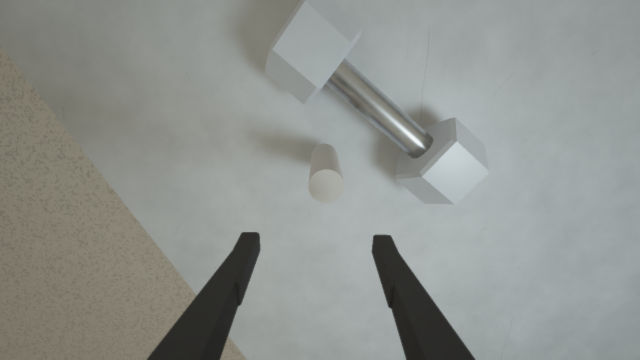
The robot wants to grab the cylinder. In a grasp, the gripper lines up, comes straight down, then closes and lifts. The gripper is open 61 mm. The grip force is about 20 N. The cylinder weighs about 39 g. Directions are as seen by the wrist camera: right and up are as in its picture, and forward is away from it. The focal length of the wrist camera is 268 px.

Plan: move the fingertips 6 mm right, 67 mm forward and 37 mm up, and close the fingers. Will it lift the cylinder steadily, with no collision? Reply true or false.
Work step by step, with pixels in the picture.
Open fingertips: (286, 175) and (363, 176)
Their height above the table: 60 mm
Way in: clear.
The fingers overlap it by 24 mm from their tips.
Width at the pads: 25 mm
Once gripped, the pads press on it head-on.
Weight: about 39 g
Center of mass: (325, 168), 0 mm horizontally from the middle of where it's gripped
The pads can hold that.
Answer: true

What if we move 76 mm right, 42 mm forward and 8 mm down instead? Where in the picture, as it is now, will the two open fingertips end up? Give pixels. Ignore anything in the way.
(381, 239) and (468, 240)

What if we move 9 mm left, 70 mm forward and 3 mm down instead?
(268, 225) and (344, 227)

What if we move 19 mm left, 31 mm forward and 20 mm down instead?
(241, 261) and (334, 263)

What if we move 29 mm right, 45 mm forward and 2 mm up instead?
(315, 225) and (400, 226)
